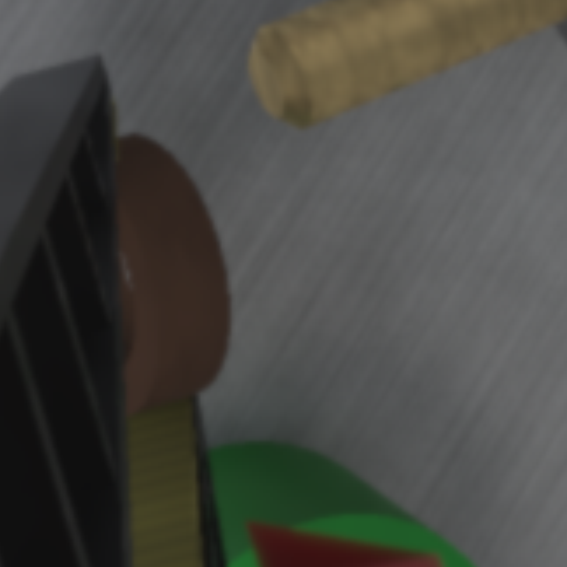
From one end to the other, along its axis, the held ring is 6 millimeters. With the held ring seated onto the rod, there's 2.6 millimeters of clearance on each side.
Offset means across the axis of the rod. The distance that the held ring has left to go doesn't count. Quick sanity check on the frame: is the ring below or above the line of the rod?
Below

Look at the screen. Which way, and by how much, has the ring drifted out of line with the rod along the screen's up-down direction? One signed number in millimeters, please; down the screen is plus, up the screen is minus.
+9.2 mm

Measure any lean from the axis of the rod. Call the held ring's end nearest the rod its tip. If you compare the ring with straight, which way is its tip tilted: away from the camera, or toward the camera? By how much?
Away from the camera, 10 degrees

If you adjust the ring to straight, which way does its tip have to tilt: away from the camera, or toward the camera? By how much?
Toward the camera, 10 degrees

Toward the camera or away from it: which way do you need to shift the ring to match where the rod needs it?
Toward

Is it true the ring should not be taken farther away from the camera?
Yes

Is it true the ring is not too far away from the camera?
No

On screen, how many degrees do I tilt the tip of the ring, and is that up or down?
7°, up

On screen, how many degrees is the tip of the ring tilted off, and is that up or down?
7°, down
